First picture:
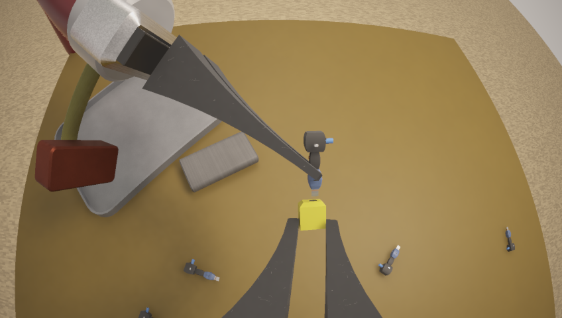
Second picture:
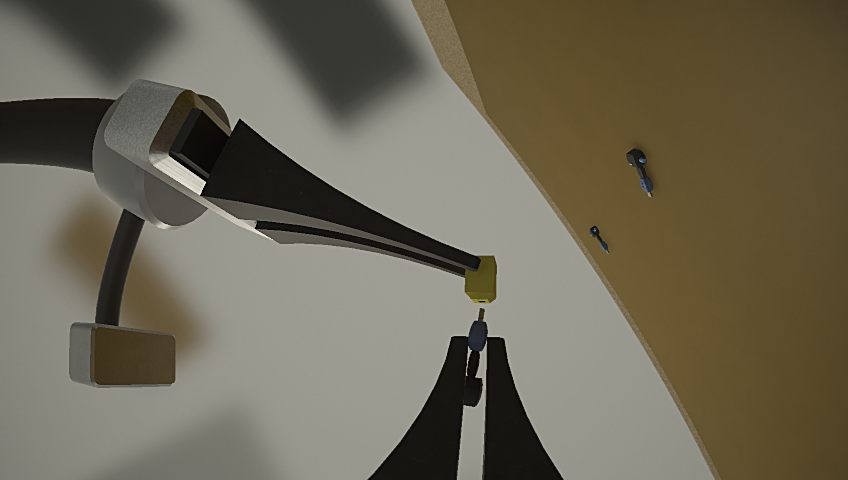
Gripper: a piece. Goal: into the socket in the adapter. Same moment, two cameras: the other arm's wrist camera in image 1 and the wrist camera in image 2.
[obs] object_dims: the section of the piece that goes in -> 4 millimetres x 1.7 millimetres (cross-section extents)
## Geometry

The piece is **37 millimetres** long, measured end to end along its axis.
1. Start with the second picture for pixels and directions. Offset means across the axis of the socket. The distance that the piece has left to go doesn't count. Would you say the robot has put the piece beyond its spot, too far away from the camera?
Yes

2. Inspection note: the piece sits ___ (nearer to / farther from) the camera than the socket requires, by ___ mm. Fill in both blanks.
Farther from, 1 mm

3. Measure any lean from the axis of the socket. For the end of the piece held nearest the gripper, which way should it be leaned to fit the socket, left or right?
right

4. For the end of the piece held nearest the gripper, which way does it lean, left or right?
left
